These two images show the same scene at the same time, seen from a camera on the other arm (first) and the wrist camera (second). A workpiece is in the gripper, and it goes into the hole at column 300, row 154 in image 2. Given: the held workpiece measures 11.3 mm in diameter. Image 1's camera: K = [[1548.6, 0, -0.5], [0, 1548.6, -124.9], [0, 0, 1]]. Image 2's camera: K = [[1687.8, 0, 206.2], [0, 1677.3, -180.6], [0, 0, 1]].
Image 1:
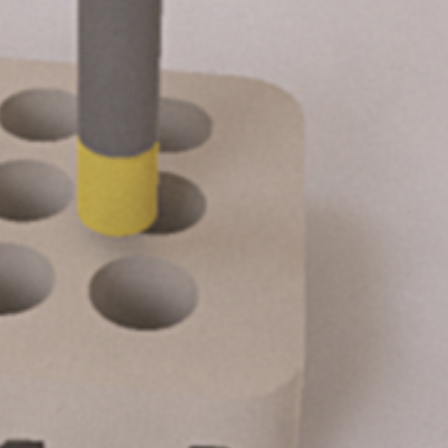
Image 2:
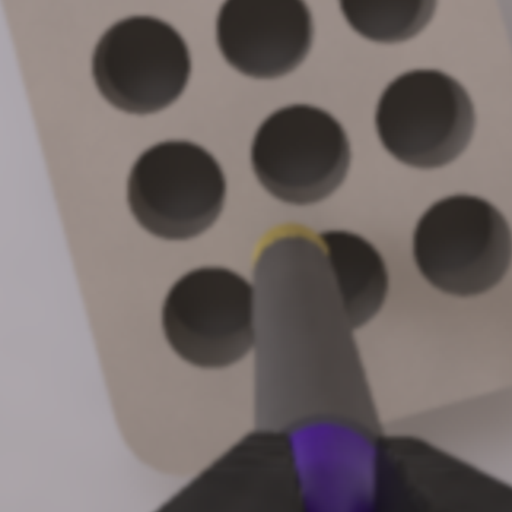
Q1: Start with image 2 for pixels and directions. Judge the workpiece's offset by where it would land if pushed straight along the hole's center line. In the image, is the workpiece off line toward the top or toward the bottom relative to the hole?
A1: Toward the bottom

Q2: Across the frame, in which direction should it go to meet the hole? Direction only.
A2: right

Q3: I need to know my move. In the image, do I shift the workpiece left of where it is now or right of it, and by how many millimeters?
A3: Right of it, 1.6 mm

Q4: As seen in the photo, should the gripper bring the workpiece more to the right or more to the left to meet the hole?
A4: It should bring it more to the right.
